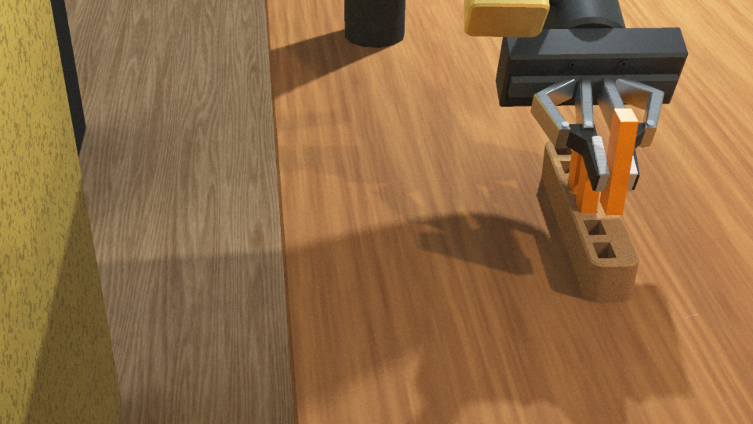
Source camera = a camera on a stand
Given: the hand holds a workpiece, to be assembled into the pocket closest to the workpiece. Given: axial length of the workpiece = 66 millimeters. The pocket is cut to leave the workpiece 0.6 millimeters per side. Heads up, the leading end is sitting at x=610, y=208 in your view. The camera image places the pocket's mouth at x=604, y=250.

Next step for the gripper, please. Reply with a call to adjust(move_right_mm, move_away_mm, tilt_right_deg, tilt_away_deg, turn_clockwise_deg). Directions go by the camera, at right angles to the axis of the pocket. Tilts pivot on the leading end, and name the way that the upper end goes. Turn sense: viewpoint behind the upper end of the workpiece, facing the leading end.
adjust(0.0, -0.1, 0, 0, 0)

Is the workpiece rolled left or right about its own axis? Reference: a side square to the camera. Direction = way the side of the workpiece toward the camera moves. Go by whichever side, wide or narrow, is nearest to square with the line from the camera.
Right

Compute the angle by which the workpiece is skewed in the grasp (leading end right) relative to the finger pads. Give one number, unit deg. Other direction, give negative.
-0.1

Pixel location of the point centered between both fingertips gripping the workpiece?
x=616, y=183

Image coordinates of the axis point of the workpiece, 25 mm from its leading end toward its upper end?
x=616, y=174

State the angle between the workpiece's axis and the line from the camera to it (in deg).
57.9

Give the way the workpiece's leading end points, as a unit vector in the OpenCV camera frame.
[-0.01, 0.83, 0.55]

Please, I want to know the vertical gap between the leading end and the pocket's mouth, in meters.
0.032

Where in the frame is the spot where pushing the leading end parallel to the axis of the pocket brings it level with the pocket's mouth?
x=604, y=250

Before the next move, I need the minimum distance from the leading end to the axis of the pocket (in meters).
0.000
